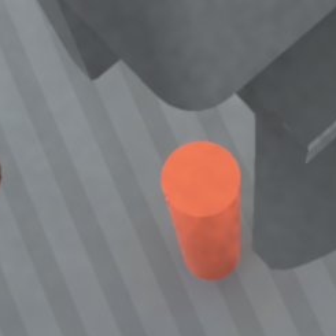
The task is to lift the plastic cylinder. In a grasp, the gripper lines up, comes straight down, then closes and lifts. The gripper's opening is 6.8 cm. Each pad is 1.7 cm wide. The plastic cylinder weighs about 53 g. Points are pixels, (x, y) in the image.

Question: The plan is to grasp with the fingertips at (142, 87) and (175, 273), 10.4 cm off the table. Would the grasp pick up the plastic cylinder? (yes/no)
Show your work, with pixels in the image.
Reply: Way in: clear.
Between the pads: nothing. They close 0.2 cm short of it.
Answer: no
